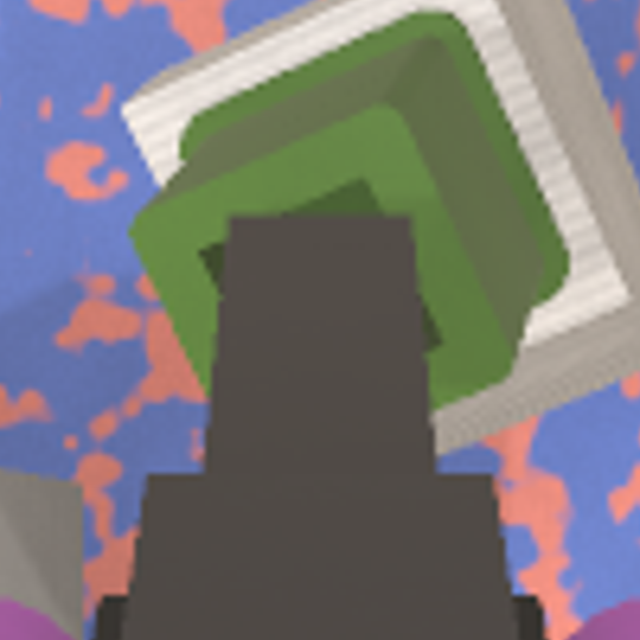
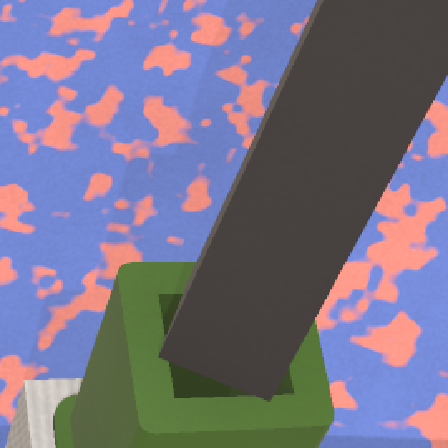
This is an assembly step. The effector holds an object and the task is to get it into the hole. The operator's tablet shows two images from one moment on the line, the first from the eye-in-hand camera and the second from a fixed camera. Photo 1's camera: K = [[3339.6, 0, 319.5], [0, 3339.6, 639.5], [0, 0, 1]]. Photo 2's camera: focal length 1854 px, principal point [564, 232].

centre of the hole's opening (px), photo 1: [321, 297]
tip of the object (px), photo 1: [319, 302]
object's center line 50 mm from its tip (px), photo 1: [319, 529]
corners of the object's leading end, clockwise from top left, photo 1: [228, 214], [411, 214], [409, 389], [230, 389]
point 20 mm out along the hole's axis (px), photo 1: [283, 363]
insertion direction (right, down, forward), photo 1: [0.13, -0.32, 0.94]
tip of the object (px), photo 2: [229, 337]
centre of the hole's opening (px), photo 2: [226, 343]
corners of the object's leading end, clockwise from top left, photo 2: [190, 275], [297, 318], [270, 401], [157, 357]
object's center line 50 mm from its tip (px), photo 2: [386, 23]
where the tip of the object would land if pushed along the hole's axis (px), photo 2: [226, 343]
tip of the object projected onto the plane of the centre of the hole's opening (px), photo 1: [322, 298]
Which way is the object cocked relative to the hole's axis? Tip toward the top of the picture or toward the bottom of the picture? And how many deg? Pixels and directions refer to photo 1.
up, 3°
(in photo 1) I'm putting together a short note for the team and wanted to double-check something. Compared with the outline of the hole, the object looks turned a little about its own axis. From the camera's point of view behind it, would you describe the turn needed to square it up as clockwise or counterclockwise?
Counterclockwise
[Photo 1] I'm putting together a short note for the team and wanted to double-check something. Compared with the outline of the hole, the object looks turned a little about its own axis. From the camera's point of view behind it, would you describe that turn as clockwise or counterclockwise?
Clockwise
